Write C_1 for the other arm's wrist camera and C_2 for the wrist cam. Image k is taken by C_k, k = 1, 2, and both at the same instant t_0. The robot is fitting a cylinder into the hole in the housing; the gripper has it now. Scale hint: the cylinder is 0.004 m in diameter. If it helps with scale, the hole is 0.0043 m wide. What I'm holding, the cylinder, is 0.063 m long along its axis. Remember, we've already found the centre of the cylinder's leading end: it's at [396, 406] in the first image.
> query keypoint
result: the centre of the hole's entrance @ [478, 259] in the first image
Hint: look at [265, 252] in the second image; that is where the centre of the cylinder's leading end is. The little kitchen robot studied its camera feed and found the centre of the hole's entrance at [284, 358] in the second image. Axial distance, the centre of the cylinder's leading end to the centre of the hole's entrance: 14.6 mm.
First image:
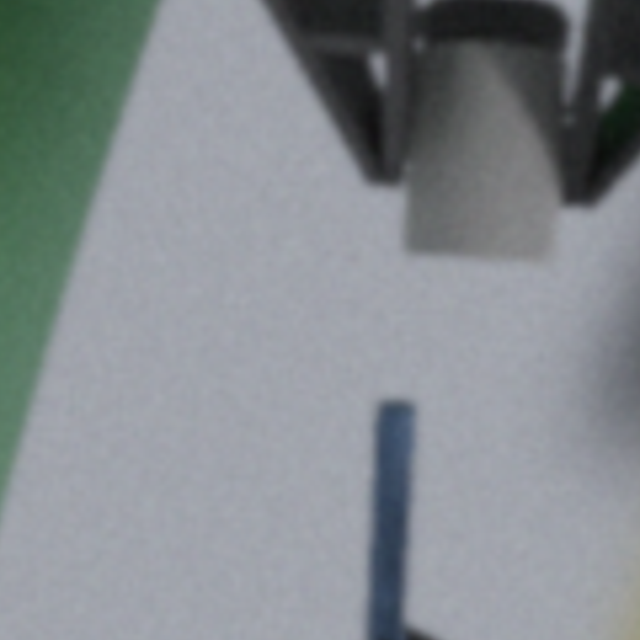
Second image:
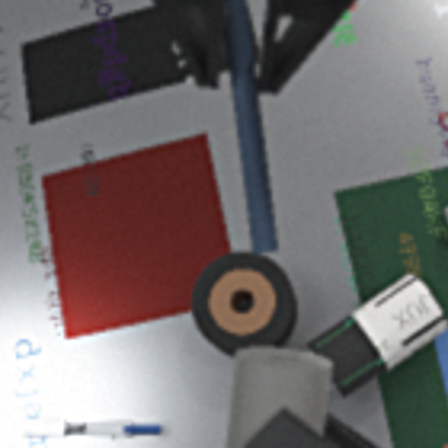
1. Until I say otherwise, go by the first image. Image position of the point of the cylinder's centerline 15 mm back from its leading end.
[389, 548]

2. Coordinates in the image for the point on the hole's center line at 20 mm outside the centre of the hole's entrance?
[464, 474]

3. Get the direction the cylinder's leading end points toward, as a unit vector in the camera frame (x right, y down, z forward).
[0.06, -0.90, -0.44]

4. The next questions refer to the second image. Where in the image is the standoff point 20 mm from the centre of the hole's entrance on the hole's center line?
[300, 222]

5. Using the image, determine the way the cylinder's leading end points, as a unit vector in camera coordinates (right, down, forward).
[0.13, 0.98, 0.15]

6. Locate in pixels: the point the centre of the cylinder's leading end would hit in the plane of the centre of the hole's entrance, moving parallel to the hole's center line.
[255, 345]

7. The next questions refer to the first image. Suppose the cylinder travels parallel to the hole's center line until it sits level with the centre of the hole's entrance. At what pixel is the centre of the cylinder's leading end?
[406, 254]

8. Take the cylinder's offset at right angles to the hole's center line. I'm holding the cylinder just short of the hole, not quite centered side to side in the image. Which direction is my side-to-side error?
Leftward.

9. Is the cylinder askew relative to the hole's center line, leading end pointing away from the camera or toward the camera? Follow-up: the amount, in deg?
13° toward

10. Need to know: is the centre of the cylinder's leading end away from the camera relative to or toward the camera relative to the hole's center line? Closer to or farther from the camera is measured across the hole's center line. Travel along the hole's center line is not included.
away

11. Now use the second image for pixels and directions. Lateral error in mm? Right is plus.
-5 mm

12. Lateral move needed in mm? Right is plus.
5 mm

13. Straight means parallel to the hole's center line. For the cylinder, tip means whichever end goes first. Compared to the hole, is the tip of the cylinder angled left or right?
Right.

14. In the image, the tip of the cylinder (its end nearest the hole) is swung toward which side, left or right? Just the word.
right
